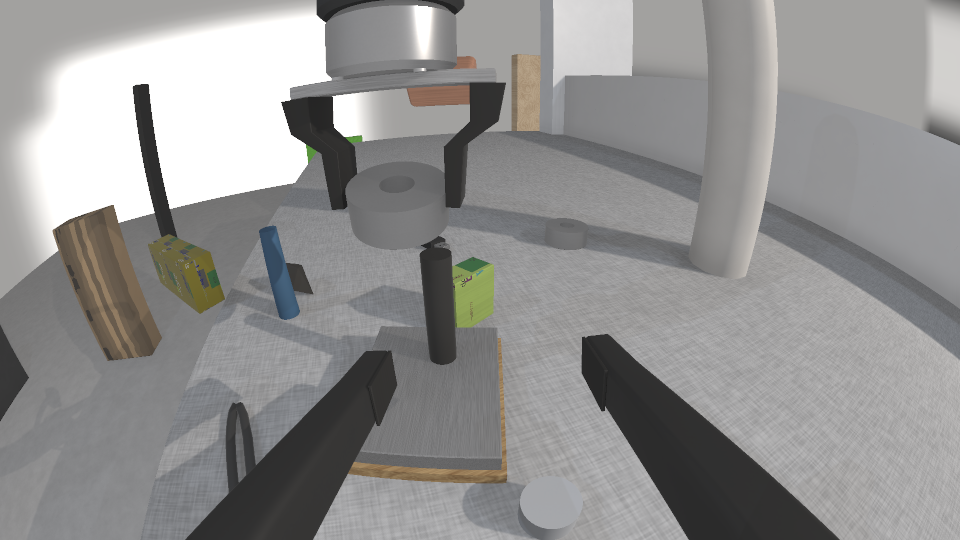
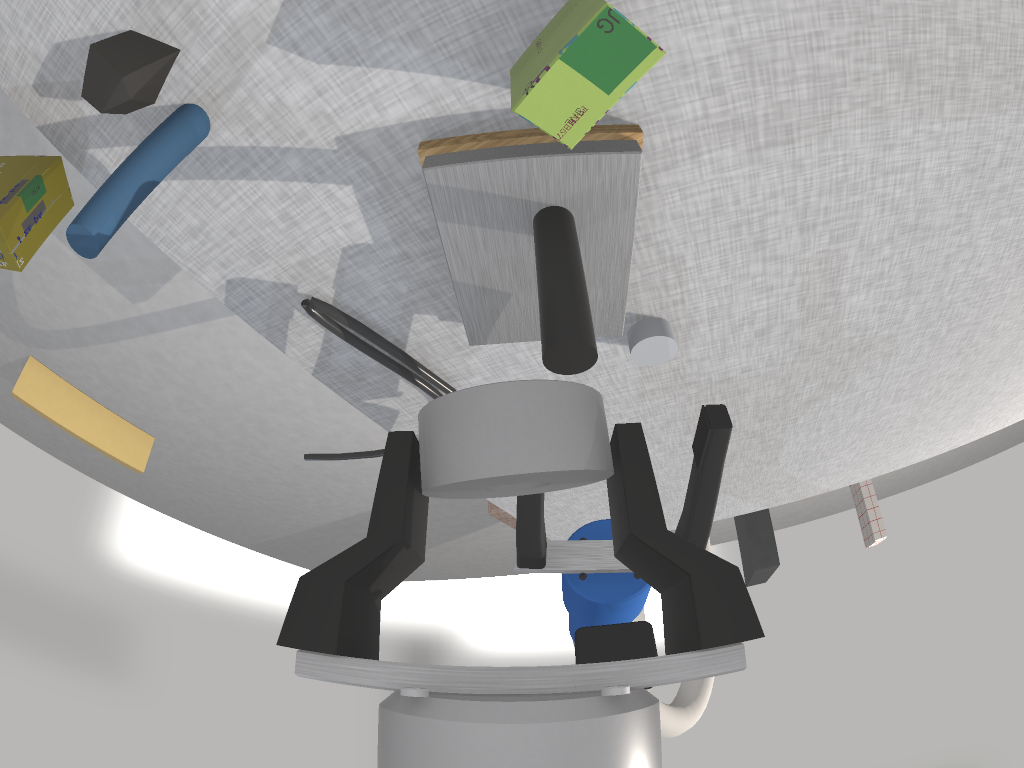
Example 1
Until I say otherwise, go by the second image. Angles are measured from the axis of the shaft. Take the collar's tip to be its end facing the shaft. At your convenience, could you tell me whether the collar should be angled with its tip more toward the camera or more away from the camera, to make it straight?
Away

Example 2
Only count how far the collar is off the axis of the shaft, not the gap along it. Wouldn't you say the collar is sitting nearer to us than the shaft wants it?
Yes

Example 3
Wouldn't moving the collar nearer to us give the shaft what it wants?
No

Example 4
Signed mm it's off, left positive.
16.9 mm

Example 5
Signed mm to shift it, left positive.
-16.9 mm

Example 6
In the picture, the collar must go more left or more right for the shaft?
More right

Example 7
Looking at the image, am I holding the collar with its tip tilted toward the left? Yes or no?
Yes

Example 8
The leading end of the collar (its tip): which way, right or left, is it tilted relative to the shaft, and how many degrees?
Left, 4°

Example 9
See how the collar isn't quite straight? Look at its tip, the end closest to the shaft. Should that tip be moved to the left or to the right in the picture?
Right
